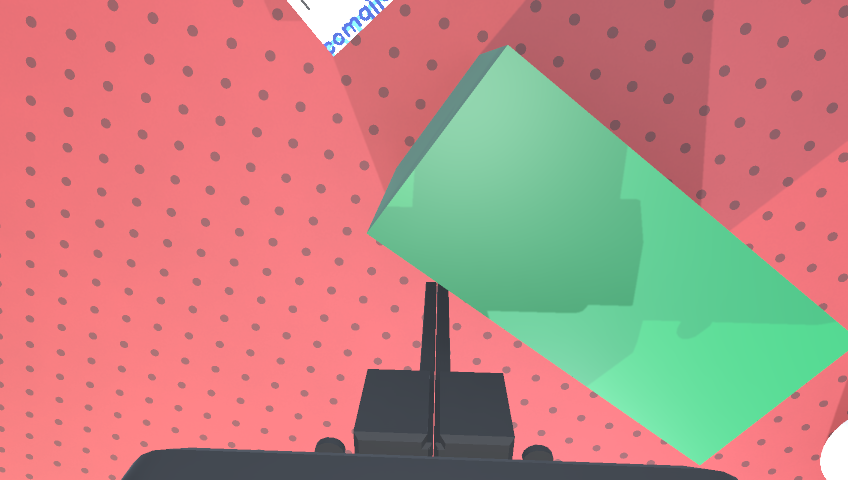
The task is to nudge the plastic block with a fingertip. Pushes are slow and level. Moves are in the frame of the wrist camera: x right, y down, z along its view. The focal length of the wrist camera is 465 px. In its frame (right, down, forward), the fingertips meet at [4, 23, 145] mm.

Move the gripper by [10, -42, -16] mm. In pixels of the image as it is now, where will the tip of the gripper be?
[474, 171]

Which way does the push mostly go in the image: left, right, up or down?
up

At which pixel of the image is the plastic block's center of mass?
[576, 234]

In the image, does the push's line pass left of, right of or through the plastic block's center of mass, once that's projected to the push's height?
Left of it

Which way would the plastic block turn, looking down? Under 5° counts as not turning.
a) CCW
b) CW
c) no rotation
b

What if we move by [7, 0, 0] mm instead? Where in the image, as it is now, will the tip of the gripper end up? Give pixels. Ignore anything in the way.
[459, 313]

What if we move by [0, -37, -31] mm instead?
[439, 183]

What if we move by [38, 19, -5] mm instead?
[563, 381]

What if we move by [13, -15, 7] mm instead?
[475, 263]
